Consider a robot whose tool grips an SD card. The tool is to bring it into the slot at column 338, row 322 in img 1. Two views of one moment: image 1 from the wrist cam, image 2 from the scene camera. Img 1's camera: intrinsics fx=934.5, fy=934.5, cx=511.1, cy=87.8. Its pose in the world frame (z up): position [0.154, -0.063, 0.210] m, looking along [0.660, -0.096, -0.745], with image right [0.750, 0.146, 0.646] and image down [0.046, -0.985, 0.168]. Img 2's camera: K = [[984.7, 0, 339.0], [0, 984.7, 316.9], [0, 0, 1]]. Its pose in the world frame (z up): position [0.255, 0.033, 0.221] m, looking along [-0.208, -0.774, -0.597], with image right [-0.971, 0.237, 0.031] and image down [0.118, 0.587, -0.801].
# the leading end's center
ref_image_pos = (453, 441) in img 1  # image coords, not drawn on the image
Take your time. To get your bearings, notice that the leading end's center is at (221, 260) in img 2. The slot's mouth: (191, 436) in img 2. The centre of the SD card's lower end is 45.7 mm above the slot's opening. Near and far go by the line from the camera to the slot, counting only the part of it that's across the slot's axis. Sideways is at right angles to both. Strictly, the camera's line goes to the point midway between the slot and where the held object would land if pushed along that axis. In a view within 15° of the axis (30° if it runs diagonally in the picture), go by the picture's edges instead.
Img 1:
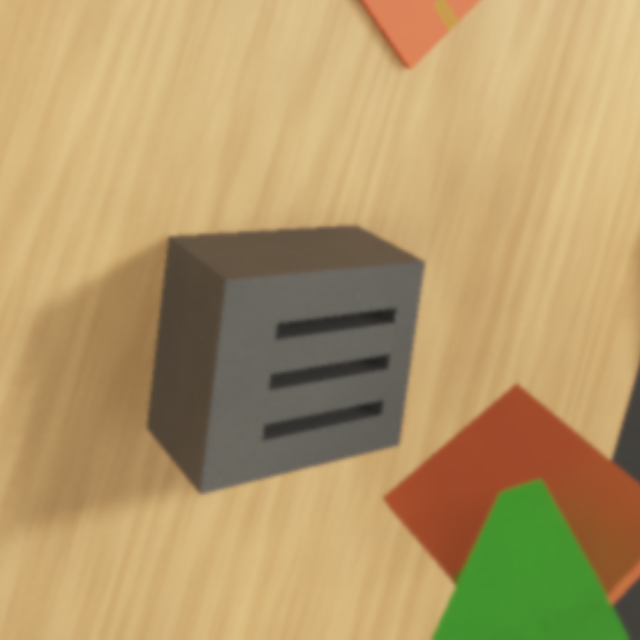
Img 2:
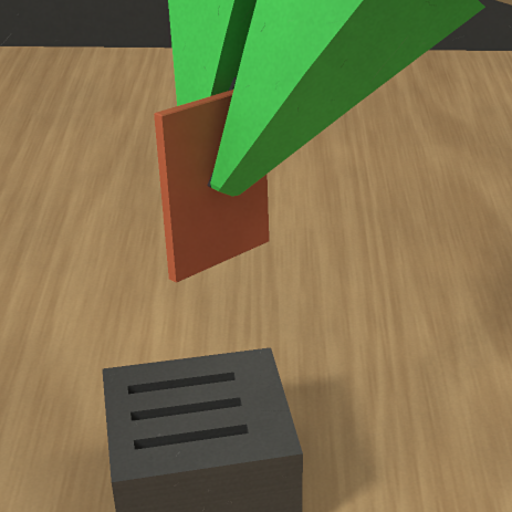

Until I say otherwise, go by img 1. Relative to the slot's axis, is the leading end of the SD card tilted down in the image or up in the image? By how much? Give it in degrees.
up, 6°

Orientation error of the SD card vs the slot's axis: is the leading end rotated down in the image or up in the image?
up

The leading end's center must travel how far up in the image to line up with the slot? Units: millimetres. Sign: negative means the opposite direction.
4.3

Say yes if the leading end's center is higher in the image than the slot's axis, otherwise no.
no

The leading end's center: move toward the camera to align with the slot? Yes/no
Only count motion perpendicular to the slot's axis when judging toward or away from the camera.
no

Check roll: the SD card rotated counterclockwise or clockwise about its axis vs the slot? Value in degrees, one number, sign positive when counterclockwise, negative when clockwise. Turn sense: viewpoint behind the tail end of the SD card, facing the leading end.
34

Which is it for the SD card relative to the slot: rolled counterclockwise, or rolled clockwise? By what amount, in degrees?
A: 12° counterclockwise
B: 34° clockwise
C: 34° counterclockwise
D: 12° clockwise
C
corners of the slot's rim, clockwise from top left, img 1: (277, 323), (396, 307), (394, 322), (275, 339)
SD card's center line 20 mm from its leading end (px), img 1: (546, 531)
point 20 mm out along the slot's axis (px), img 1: (399, 365)
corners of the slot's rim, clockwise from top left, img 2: (133, 440), (246, 424), (248, 433), (134, 449)
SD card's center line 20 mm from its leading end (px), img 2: (215, 162)
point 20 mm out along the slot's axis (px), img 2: (185, 366)
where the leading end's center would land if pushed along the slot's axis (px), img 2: (229, 433)
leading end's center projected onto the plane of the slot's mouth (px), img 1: (298, 324)
